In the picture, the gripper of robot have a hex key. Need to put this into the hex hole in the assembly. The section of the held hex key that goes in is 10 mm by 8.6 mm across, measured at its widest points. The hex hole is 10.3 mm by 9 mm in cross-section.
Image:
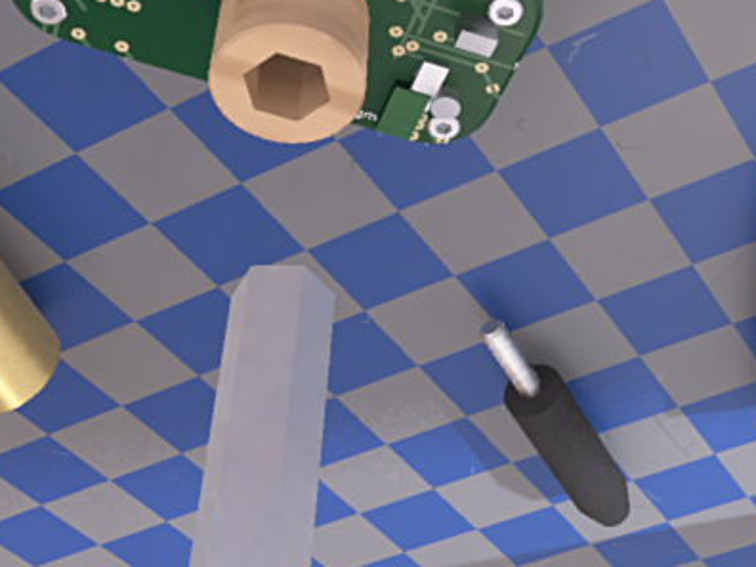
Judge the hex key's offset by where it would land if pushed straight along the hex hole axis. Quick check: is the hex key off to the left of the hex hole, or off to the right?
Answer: It's off to the right.

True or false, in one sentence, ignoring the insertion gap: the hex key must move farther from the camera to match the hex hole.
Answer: True, it must move farther from the camera.

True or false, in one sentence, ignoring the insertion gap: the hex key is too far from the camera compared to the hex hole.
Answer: False, it is not too far from the camera.

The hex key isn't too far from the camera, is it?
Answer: No, it isn't.
